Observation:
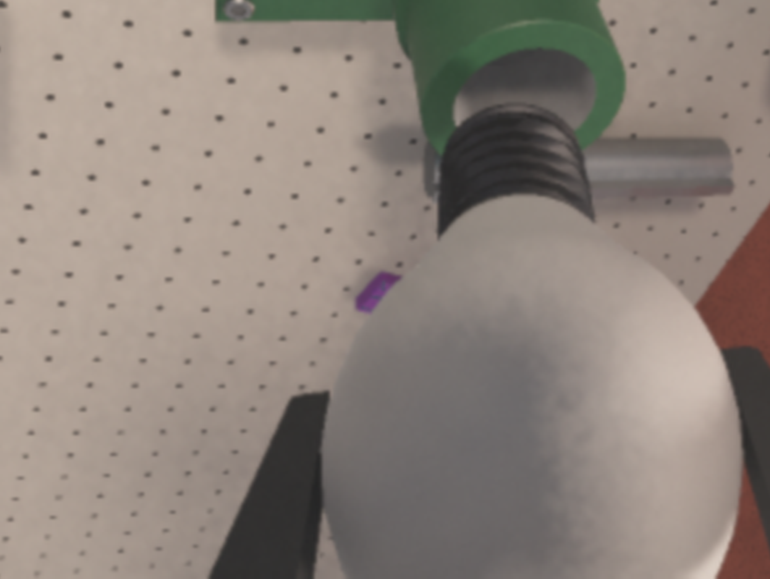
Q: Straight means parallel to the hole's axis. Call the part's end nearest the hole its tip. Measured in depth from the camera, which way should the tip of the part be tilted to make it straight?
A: Toward the camera
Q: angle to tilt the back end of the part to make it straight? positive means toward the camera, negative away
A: -13°
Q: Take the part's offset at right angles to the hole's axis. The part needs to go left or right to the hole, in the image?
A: Right
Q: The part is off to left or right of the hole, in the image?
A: Left
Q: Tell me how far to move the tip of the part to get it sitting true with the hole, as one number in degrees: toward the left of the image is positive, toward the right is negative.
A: 6°
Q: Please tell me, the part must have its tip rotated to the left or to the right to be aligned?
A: To the left.
